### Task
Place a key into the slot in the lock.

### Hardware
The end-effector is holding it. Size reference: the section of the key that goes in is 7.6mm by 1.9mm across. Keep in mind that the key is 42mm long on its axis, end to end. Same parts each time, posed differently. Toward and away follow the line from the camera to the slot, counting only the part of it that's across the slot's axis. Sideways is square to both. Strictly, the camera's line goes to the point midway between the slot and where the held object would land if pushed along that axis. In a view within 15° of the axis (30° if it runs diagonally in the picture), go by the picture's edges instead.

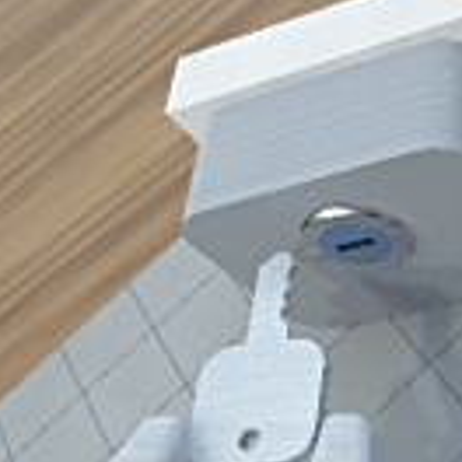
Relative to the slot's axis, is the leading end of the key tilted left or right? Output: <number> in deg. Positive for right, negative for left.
0
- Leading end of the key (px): (283, 255)
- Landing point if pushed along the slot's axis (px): (285, 242)

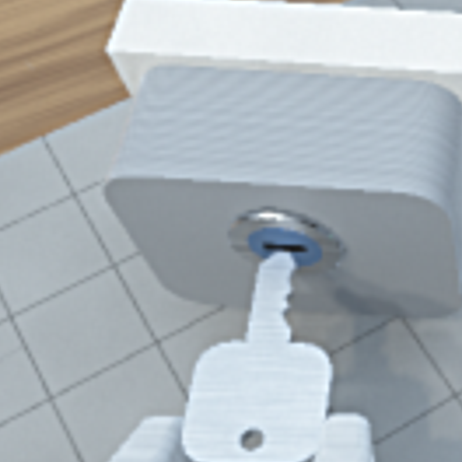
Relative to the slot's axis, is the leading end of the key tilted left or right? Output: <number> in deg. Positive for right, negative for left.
-3
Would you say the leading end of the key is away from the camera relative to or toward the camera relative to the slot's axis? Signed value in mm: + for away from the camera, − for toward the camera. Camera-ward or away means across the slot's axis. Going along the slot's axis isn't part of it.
0.0
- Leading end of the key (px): (283, 255)
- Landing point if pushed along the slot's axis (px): (285, 247)

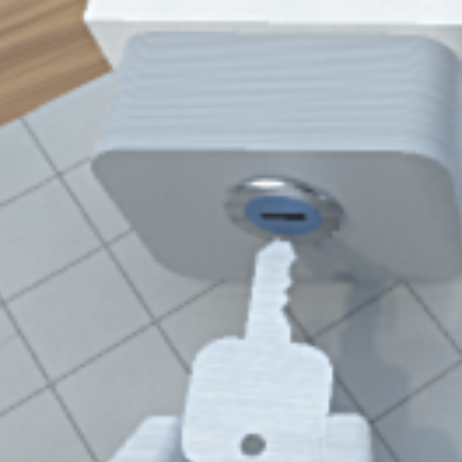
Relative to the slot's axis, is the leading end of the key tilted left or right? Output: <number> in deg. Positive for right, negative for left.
-1
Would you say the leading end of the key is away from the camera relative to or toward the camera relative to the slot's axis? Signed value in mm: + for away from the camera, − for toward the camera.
+1.9
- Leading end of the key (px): (282, 243)
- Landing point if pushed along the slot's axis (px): (286, 221)
